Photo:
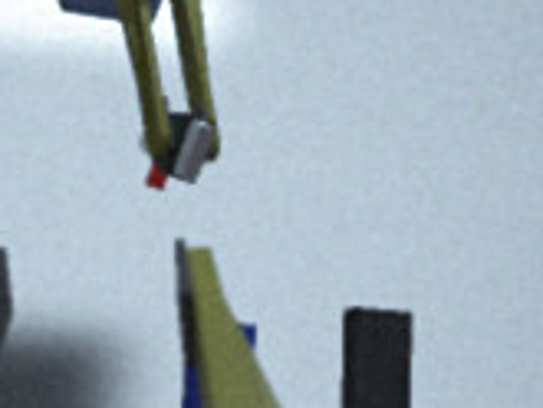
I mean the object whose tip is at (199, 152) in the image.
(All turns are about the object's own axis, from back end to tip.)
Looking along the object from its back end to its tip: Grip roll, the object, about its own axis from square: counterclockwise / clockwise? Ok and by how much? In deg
Counterclockwise, 10°
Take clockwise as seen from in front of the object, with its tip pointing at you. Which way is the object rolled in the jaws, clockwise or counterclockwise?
Clockwise
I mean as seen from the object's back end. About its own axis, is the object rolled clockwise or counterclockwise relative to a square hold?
Counterclockwise
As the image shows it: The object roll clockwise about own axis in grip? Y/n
Yes
